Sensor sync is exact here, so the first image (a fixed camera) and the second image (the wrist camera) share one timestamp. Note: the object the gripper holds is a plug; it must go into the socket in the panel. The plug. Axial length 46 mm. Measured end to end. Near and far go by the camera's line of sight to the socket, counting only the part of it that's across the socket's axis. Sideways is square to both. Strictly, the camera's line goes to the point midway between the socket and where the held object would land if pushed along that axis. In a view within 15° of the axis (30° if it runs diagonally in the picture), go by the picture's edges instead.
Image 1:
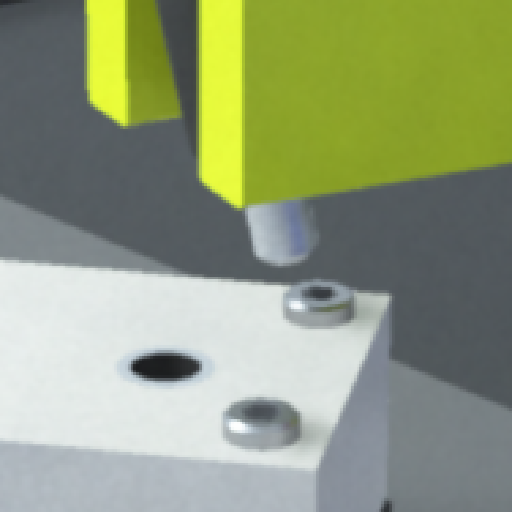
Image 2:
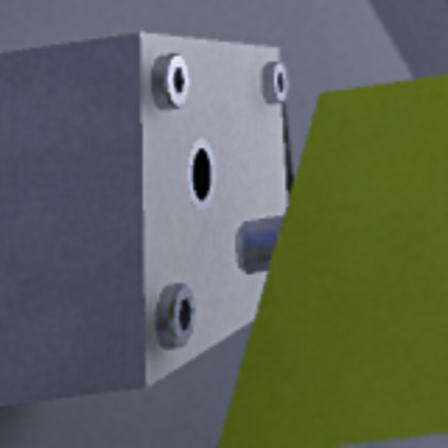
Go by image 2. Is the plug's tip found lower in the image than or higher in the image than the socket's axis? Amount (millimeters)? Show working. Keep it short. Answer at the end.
Tip at [238, 249], socket at [201, 174]
Gap along the axis ≈ 7.6 mm
Pushed straight in, it lands at [172, 257]
Its miss has a component of 79.3 px down in the image
Scale that way ≈ 9.17 px/mm
Offset = 79.3 / 9.17 = 8.6 mm
Answer: Lower, 8.6 mm
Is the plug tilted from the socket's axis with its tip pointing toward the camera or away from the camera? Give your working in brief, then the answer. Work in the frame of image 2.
Tip at [238, 249]
10 mm back along its center line: [328, 233]
If it were straight, that would be at [325, 237]
The difference has a component of 5.4 px away from the camera
At about 2.6 px/mm, that's 5.4 / 2.6 = 2.1 mm
Its tail end leans asin(2.1 / 10) = 12° that way, so its tip points toward the camera
Answer: Toward
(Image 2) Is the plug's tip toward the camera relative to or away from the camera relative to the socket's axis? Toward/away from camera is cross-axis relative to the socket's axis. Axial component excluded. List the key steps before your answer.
Image 2: tip at [238, 249], socket at [201, 174]
Image 1: tip at [289, 255], socket at [165, 367]
Let g be the gap along the axis, d the offset away from image 2's camera, and s the offset downward in image 2
s ≈ 8.6 mm
In image 2 it looks 3.8 mm out along the axis: 0.92 g + 0.38 d - 0.01 s = 3.8
In image 1 it looks 10.5 mm across the axis (right is positive): -0.96 d + 0.29 s = 10.5
Solving: g = 7.7 mm, d = -8.3 mm
Answer: Toward
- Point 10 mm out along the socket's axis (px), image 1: [164, 256]
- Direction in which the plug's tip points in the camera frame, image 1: [0.18, 0.89, 0.42]
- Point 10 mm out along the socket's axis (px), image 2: [280, 163]
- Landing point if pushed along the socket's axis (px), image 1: [288, 338]
